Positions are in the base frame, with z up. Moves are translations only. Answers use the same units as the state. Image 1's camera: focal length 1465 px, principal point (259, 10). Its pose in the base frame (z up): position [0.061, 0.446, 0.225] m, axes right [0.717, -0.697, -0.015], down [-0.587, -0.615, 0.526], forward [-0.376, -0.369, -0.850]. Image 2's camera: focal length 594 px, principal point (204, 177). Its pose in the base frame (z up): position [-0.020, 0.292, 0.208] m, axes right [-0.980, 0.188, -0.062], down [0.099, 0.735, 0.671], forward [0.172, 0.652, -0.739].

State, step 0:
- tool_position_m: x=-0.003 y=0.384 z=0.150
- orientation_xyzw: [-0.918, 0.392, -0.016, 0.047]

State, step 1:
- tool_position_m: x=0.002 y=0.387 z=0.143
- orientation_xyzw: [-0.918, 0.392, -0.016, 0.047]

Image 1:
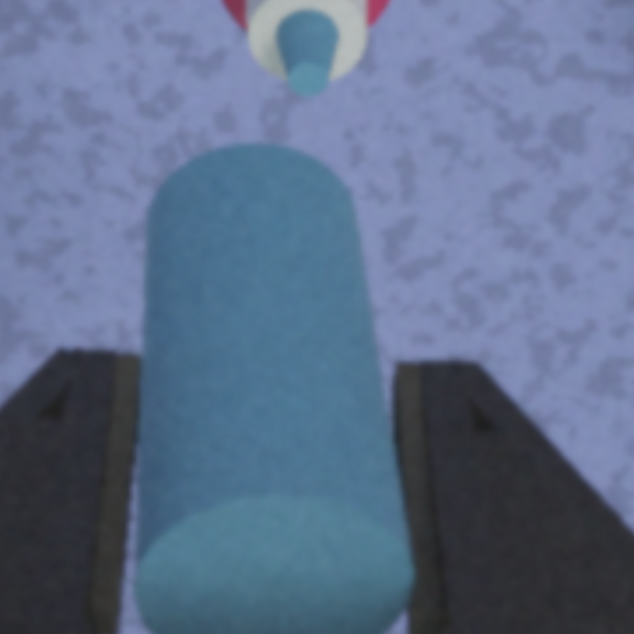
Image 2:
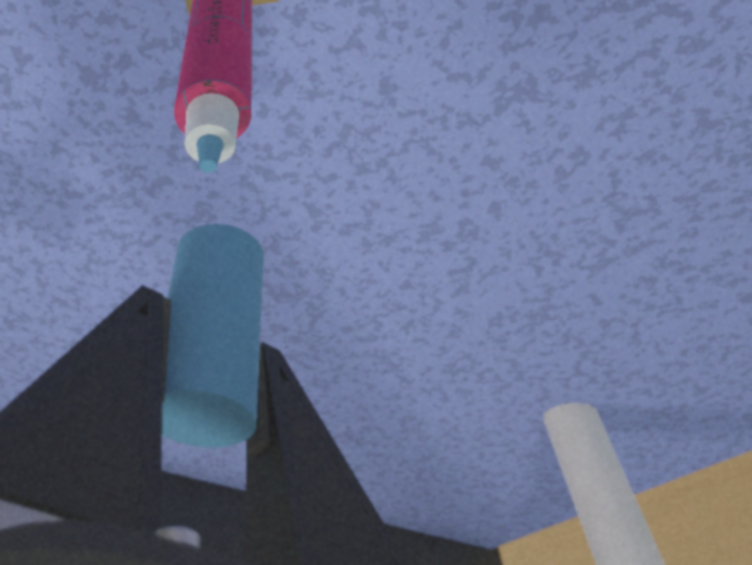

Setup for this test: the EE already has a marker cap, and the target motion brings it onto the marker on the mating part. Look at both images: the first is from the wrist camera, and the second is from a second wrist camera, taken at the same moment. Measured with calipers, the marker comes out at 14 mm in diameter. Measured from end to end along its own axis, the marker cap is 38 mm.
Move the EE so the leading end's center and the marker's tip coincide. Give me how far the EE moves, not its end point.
x=0.003 y=-0.004 z=-0.024

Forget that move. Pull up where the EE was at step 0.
x=-0.003 y=0.384 z=0.150
